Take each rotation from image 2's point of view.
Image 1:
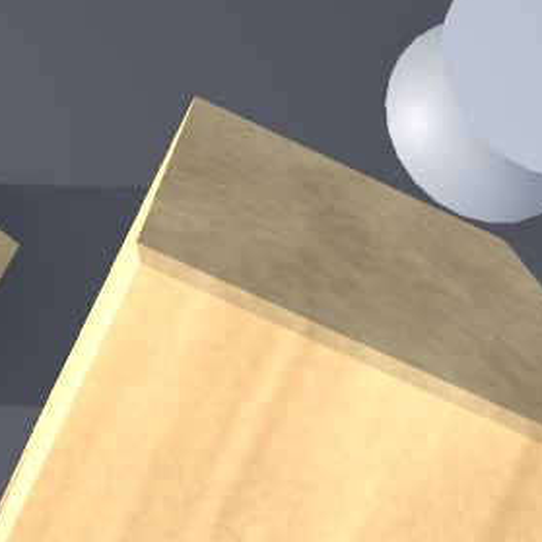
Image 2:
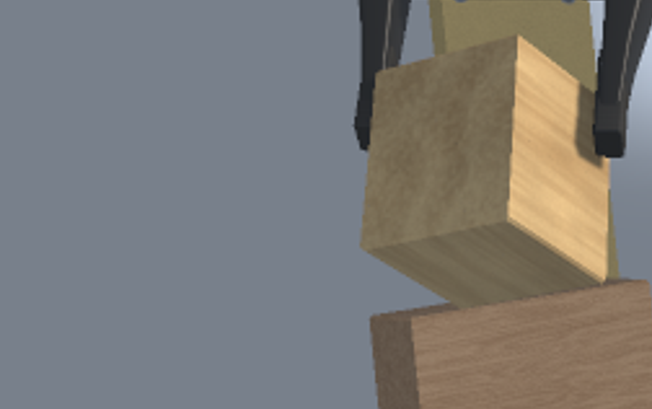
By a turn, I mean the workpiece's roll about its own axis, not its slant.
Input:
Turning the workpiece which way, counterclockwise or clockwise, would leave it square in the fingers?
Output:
Clockwise
